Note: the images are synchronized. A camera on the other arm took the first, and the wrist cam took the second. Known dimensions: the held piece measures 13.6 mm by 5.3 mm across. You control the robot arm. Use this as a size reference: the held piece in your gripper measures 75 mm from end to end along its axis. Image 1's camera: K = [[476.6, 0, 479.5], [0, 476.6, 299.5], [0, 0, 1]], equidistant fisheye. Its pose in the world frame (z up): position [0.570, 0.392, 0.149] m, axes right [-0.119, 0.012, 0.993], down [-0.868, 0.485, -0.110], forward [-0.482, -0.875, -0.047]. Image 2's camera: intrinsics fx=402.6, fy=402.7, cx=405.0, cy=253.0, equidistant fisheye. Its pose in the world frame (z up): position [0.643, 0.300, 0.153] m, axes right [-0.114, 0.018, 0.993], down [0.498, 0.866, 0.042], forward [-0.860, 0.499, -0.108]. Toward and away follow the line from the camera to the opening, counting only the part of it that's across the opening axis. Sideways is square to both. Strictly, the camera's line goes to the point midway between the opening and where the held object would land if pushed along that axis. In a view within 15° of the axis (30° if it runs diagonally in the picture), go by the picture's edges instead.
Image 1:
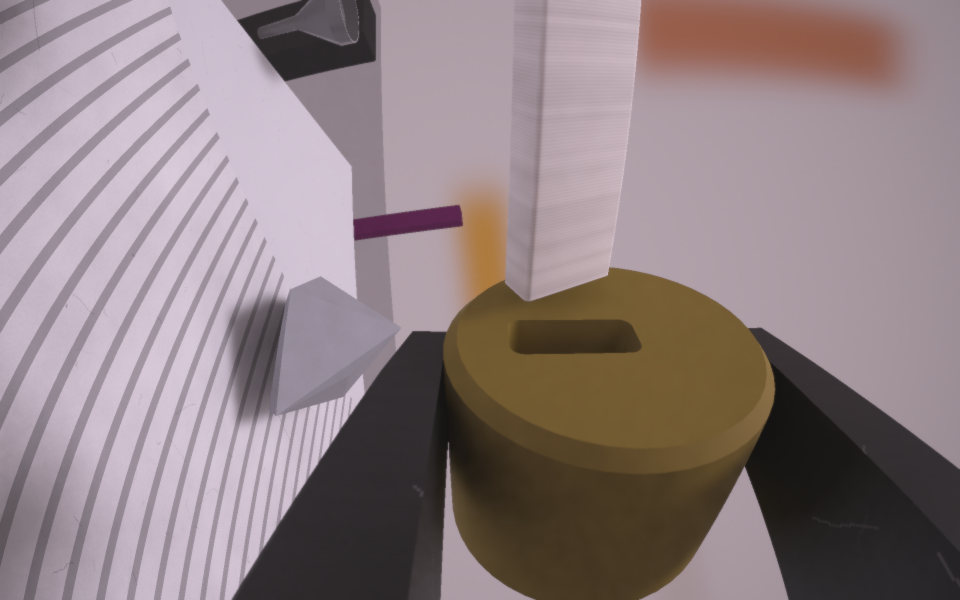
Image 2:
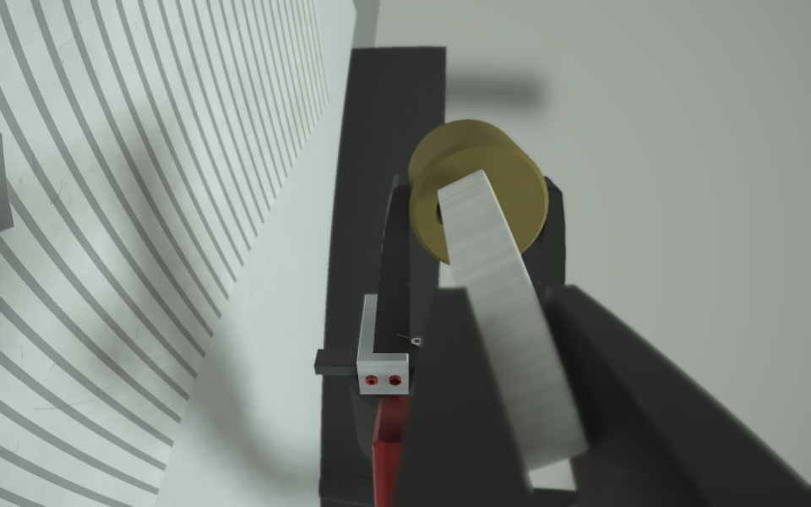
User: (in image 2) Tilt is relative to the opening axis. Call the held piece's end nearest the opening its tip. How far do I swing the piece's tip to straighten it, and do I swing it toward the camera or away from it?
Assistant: 5.4°, away from the camera
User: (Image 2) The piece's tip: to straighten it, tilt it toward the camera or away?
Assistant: Away, by 5.4°.
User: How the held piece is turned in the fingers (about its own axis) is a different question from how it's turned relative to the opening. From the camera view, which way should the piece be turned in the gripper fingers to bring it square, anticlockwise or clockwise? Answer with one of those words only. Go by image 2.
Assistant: clockwise
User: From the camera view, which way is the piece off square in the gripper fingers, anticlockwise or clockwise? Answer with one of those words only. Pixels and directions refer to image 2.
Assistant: anticlockwise
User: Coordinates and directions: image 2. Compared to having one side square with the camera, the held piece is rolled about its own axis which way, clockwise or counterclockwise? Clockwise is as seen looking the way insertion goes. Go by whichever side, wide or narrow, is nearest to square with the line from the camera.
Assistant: counterclockwise
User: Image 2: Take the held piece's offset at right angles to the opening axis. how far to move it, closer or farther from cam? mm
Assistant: farther, 9 mm
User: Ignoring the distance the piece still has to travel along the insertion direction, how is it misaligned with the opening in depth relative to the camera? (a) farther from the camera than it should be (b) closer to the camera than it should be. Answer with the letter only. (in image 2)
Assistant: b
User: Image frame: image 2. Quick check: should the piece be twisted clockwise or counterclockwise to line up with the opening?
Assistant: clockwise
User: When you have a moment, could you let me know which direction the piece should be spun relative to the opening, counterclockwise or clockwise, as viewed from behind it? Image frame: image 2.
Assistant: Clockwise
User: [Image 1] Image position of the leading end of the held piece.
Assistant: (558, 277)
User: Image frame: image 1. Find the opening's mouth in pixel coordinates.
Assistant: (574, 335)
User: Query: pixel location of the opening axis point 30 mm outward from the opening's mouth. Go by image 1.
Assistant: (597, 66)
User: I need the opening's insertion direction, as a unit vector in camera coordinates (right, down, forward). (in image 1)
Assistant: [0.00, 0.87, 0.48]
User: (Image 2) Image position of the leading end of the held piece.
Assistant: (463, 187)
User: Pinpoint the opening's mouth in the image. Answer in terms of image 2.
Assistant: (463, 213)
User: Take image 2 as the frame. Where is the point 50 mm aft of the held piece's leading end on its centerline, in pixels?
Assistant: (502, 322)
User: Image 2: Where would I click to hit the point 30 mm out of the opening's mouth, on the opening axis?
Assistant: (481, 269)
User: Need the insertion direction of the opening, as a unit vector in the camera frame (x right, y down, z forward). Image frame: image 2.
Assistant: [-0.01, -0.50, 0.87]
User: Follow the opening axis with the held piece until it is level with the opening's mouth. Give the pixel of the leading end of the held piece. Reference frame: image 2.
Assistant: (462, 183)
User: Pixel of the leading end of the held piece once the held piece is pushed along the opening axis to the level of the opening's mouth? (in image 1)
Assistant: (556, 299)
